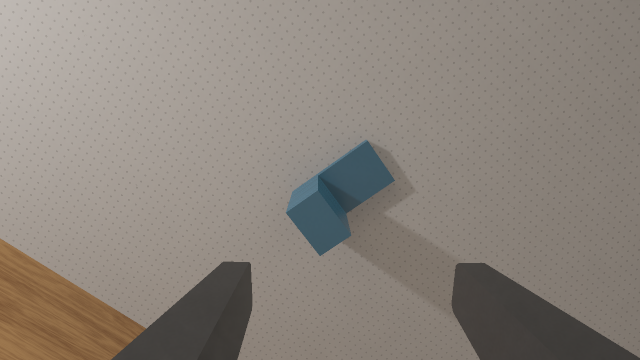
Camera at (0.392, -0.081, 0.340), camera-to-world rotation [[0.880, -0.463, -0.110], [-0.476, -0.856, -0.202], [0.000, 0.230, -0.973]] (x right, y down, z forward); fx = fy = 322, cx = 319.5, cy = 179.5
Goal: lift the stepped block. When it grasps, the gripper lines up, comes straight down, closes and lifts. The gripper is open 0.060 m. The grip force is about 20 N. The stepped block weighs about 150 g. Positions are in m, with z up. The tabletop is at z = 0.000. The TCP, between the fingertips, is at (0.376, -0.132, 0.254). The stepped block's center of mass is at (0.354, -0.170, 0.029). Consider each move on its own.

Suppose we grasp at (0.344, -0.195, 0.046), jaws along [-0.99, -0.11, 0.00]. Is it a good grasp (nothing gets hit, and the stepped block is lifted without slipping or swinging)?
Yes

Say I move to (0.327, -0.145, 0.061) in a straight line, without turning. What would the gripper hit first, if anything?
The stepped block

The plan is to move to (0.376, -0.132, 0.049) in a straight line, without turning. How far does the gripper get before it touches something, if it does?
All the way

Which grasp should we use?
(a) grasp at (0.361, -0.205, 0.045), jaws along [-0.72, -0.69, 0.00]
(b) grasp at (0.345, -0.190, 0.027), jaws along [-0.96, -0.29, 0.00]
(b)

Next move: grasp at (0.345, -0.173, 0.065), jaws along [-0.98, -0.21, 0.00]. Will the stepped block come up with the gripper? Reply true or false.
true

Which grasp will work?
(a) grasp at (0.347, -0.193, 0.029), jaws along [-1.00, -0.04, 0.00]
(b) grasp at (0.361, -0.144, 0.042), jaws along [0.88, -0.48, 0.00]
(a)

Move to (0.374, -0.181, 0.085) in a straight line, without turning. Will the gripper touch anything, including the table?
No

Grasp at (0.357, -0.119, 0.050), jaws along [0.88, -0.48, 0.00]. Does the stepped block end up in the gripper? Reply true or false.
false
